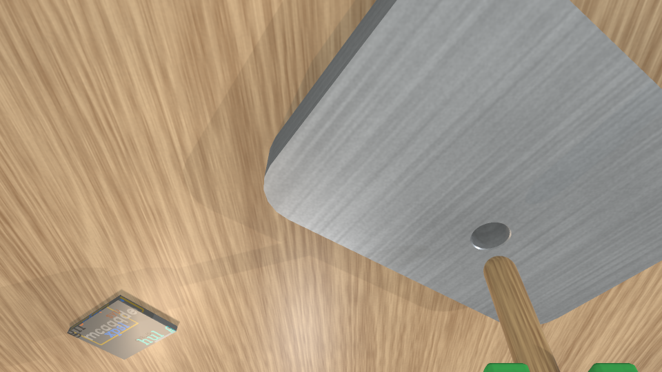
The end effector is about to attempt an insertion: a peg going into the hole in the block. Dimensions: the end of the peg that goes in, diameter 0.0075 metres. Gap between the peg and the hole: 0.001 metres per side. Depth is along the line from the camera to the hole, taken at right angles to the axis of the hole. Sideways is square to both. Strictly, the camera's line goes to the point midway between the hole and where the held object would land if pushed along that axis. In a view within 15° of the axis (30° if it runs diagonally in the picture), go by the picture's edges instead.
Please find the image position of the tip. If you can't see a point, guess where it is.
(495, 259)
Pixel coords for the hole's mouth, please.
(490, 236)
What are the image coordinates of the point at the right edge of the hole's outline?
(509, 230)
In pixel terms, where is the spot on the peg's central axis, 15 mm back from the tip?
(515, 313)
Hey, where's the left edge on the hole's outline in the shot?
(472, 242)
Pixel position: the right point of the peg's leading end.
(502, 257)
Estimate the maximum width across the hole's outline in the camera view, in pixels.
39
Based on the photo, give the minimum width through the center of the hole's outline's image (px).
25
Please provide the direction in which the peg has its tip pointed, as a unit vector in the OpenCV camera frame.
[0.00, -0.64, 0.77]
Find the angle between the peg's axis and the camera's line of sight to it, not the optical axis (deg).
52
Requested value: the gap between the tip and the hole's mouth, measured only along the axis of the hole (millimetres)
7.7
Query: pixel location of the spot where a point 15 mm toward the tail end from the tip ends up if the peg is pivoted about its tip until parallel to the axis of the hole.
(515, 313)
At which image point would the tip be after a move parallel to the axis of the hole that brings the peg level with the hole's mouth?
(487, 236)
